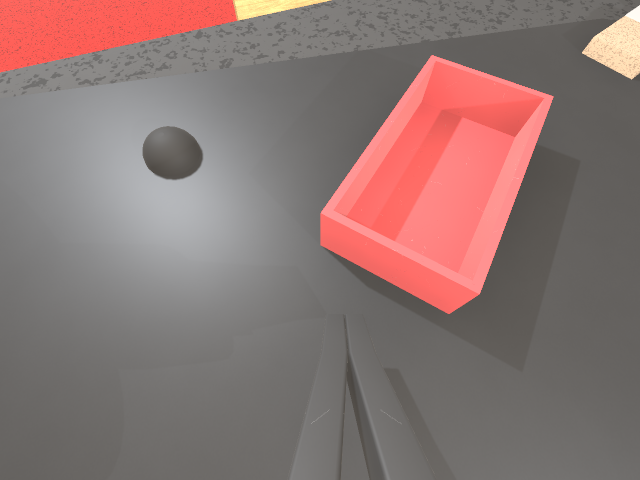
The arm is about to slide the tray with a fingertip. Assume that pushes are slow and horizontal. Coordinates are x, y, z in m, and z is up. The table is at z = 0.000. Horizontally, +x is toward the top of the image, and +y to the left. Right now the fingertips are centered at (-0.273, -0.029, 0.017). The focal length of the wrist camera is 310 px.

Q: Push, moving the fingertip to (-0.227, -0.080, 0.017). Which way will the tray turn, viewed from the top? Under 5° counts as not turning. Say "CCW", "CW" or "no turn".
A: CCW

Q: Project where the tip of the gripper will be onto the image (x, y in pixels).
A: (447, 230)
